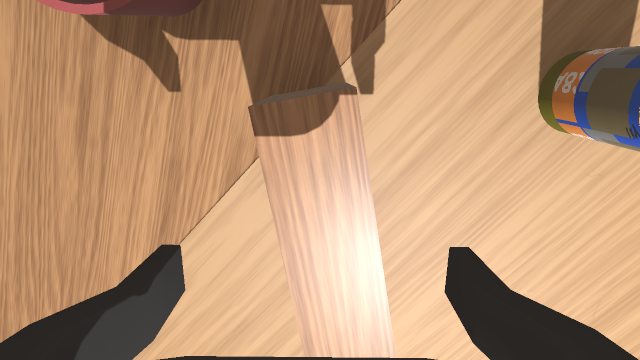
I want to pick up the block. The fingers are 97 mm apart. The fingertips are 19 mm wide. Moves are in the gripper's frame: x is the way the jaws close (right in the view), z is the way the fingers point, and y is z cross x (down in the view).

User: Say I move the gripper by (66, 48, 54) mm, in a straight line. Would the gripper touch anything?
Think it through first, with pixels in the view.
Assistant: Path of the gripper's tip: (314, 269) to (438, 298)
Height above the table: 118 mm to 64 mm
After 77 mm, a finger hits the block at (321, 310).
Answer: Yes

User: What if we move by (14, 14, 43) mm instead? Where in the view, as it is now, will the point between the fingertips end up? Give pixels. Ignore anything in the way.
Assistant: (345, 250)

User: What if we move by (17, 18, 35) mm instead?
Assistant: (352, 267)

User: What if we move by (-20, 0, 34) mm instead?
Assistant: (272, 231)

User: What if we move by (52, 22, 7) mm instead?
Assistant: (443, 310)
